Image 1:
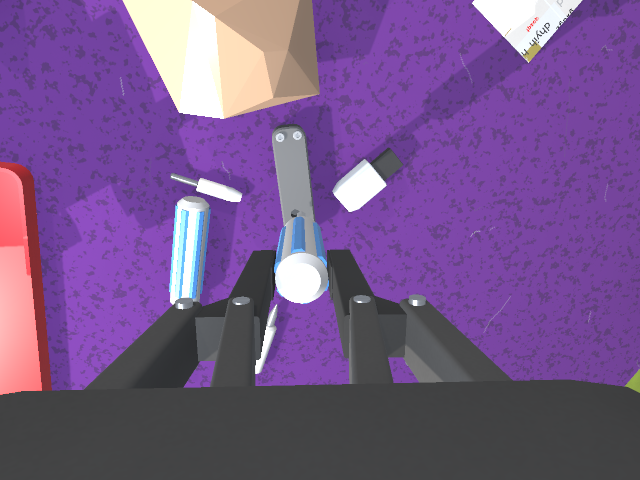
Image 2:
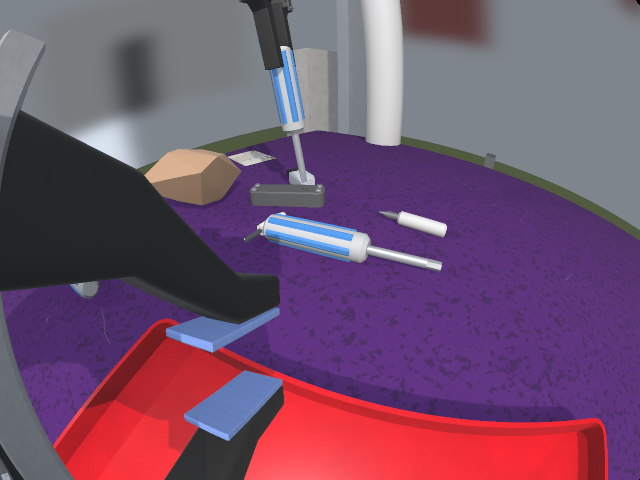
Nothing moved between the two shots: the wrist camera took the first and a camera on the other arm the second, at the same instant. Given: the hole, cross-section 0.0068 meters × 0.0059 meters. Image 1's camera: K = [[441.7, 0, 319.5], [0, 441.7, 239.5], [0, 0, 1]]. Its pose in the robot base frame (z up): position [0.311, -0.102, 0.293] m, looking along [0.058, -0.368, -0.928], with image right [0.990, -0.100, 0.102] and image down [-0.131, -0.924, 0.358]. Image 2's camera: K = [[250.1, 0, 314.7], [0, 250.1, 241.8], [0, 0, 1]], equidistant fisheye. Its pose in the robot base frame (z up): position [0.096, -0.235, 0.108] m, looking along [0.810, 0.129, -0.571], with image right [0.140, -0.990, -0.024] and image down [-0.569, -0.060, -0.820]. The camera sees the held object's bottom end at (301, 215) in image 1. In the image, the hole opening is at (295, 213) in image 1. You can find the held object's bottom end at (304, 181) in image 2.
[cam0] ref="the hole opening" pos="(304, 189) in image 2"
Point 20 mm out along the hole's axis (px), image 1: (297, 223)
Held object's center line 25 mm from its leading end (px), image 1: (301, 223)
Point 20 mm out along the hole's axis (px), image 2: (303, 169)
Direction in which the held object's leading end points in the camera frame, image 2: [0.16, 0.79, 0.59]
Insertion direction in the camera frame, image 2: [0.02, 0.82, 0.57]
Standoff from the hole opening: 6.9 mm
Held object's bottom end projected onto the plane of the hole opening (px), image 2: (304, 187)
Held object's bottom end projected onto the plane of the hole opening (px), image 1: (300, 212)

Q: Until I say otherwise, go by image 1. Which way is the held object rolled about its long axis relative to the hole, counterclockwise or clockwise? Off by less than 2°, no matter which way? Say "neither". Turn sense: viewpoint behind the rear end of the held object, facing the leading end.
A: Clockwise

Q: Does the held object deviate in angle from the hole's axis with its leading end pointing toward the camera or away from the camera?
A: Away

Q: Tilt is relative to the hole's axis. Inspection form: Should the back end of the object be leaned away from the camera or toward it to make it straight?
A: The back end should be leaned 7° away from the camera.

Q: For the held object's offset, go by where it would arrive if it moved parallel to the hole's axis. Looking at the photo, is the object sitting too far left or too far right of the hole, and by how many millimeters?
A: Too far right, 3.5 mm

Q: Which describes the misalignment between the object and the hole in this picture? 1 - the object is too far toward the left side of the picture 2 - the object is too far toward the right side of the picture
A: 2

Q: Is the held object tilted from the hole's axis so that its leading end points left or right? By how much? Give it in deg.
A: Right, 2°

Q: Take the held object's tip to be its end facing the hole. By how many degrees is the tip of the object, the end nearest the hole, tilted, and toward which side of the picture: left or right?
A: 2° to the right
